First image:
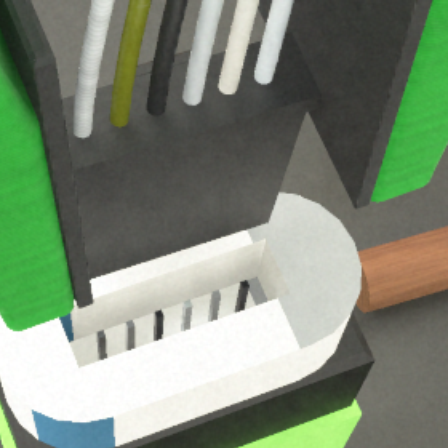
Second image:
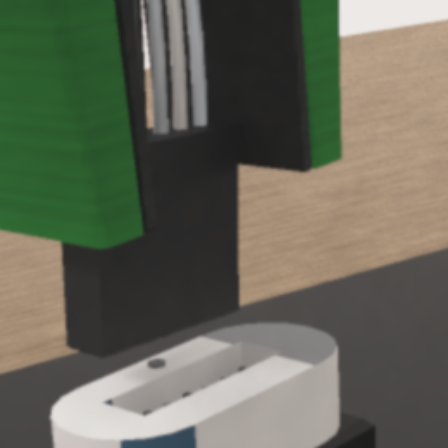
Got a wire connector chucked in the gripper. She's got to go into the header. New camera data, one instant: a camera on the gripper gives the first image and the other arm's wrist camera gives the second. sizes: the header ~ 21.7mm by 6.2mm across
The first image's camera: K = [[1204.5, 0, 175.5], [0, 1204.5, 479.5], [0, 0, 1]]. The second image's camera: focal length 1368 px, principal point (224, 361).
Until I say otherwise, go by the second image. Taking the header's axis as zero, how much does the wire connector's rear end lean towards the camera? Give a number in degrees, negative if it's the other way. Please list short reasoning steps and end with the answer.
Bottom at (156, 329)
20 mm back along its center line: (150, 146)
If it were straight, that would be at (141, 147)
The difference has a component of 0.7 px away from the camera
At about 1.98 px/mm, that's 0.7 / 1.98 = 0.4 mm
Its rear end leans asin(0.4 / 20) = 1° that way, so its bottom points towards the camera
So: -1
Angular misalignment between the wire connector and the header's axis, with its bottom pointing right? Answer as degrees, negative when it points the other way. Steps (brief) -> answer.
Bottom at (156, 329)
20 mm back along its center line: (150, 146)
If it were straight, that would be at (141, 147)
The difference has a component of 9.7 px right
At about 9.67 px/mm, that's 9.7 / 9.67 = 1.0 mm
Its rear end leans asin(1.0 / 20) = 3° that way, so its bottom points left
So: -3
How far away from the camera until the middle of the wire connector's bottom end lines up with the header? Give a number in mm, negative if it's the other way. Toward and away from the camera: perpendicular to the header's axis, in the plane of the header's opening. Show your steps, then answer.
The second image: bottom at (156, 329), header at (196, 376)
The first image: bottom at (154, 231), header at (174, 302)
Let g be the gap along the axis, d the offset away from the second image's camera, and s the offset to the right in the second image
s ≈ -3.9 mm
In the second image it looks 5.3 mm out along the axis: 0.93 g + 0.36 d + 0.01 s = 5.3
In the first image it looks 6.4 mm out along the axis: 0.41 g + 0.86 d - 0.29 s = 6.4
Solving: g = 4.1 mm, d = 4.2 mm
So: -4.2
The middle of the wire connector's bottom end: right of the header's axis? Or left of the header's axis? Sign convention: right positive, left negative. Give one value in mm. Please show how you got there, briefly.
Bottom at (156, 329), header at (196, 376)
Gap along the axis ≈ 4.2 mm
Pushed straight in, it lands at (159, 365)
Its miss has a component of 35.8 px left
Scale that way ≈ 9.23 px/mm
Offset = 35.8 / 9.23 = 3.9 mm
So: -3.9
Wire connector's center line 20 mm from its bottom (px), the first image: (172, 111)
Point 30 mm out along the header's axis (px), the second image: (175, 95)
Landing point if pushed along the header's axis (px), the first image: (153, 252)
